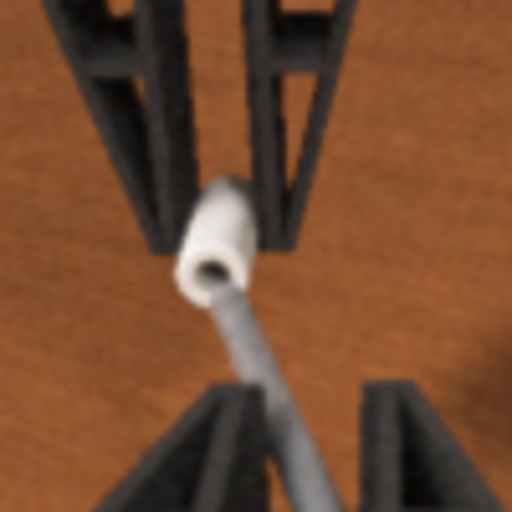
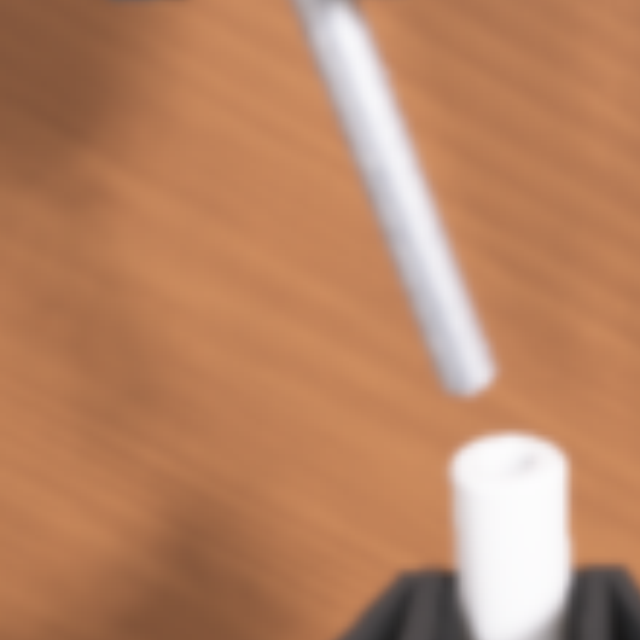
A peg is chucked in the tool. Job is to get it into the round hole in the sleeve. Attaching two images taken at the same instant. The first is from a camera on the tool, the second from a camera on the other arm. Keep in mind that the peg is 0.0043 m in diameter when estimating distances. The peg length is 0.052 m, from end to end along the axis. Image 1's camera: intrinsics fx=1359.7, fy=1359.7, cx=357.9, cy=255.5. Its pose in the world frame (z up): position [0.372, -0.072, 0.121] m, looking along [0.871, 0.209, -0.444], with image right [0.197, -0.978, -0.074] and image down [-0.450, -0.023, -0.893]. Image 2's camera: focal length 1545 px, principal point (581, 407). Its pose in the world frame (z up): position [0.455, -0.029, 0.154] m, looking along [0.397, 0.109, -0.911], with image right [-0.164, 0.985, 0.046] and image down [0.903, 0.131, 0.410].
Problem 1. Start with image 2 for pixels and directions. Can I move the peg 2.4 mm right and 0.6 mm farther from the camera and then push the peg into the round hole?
Not yet. Tilt the peg's tail end 16° right, pivoting on its leading end. Then make that move, and guide it straight in.
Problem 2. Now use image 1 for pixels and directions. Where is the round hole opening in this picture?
(213, 278)
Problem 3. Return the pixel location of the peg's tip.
(226, 298)
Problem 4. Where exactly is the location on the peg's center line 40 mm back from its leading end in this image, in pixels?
(307, 484)
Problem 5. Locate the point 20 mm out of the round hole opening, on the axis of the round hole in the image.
(191, 361)
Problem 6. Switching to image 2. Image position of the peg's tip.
(471, 383)
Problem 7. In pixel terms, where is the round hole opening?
(507, 460)
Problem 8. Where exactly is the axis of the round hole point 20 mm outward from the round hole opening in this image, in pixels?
(495, 208)
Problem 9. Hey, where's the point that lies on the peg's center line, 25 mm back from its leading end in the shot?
(347, 62)
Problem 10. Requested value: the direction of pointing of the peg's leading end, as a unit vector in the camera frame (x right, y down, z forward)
[0.30, 0.85, 0.44]
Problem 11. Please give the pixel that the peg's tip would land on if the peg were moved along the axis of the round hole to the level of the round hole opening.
(475, 465)
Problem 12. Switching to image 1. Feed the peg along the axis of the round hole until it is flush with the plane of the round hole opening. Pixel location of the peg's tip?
(232, 272)
